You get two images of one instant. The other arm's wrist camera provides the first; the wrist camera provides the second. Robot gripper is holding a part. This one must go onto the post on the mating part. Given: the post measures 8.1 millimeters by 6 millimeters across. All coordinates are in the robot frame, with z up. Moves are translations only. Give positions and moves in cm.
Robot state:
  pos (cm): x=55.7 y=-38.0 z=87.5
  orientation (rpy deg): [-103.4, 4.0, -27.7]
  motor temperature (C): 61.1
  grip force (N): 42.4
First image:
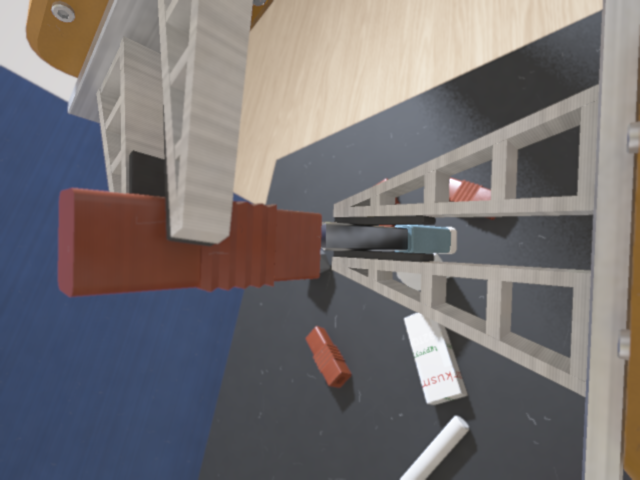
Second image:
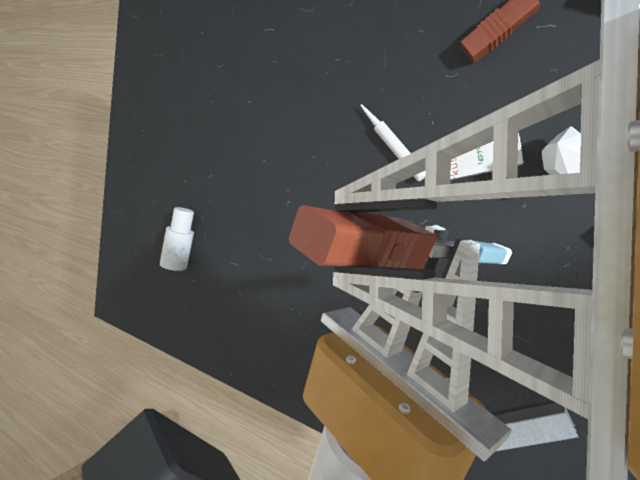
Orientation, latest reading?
[-103.4, 4.0, -27.7]

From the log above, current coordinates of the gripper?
x=55.7 y=-38.0 z=87.5
